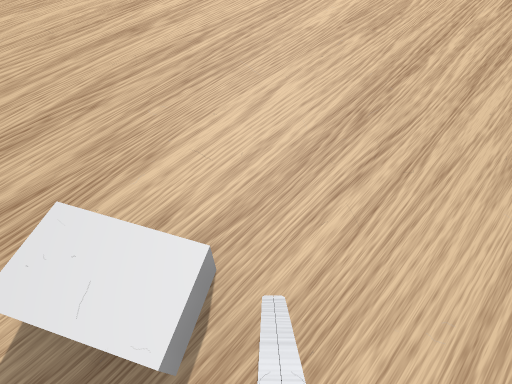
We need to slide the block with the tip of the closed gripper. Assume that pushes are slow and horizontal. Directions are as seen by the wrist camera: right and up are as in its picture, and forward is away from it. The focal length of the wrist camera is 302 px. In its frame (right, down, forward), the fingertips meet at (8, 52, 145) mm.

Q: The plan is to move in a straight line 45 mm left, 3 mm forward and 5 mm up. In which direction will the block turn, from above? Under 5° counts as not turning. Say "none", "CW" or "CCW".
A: none

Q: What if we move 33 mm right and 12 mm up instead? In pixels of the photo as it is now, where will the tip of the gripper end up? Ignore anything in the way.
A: (342, 274)

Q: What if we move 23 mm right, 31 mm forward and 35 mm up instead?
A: (309, 221)
